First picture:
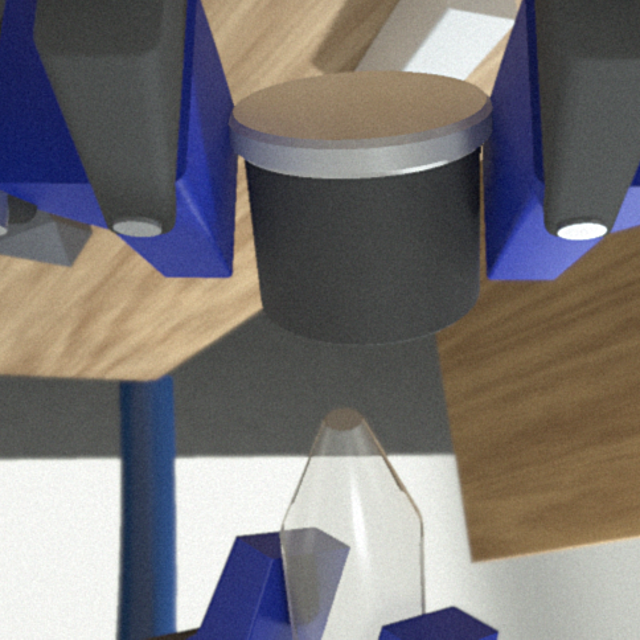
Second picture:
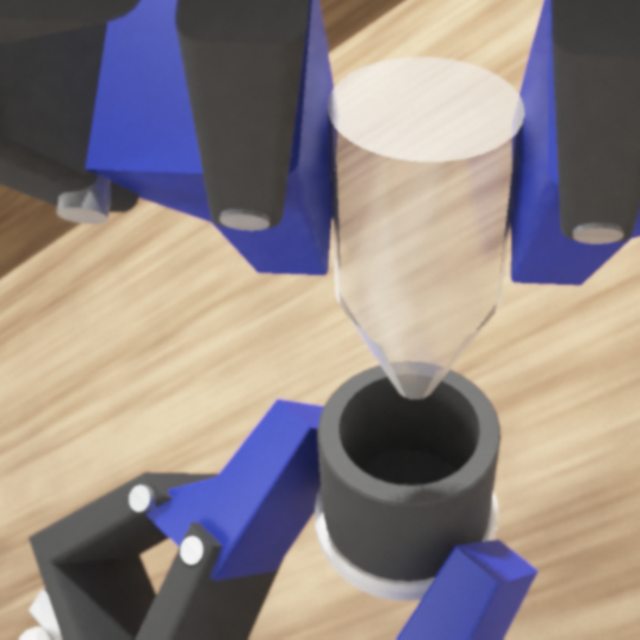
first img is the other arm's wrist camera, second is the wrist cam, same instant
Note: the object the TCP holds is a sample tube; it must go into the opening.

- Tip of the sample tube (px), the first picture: (343, 419)
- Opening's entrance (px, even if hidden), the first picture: (370, 291)
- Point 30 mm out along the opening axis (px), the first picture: (379, 460)
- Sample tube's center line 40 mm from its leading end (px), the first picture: (358, 615)
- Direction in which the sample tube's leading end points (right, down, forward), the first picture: [-0.05, -0.89, -0.45]
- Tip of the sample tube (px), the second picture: (415, 384)
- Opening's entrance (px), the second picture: (409, 426)
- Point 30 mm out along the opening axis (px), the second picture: (413, 297)
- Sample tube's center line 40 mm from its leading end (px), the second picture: (423, 166)
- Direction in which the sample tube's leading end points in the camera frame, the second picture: [-0.03, 0.75, 0.66]
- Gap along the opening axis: 18.5 mm
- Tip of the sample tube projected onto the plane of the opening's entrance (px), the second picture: (412, 459)
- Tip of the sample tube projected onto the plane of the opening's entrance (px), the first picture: (334, 308)
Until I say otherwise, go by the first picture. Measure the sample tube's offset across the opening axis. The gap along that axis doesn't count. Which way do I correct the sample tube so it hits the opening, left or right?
right
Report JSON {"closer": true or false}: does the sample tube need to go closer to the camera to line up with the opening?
{"closer": false}
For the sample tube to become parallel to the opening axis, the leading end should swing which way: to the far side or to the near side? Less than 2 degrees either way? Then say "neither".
neither
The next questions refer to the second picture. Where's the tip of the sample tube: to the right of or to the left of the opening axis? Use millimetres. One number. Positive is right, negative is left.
+0.6
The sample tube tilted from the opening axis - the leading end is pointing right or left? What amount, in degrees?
0 degrees
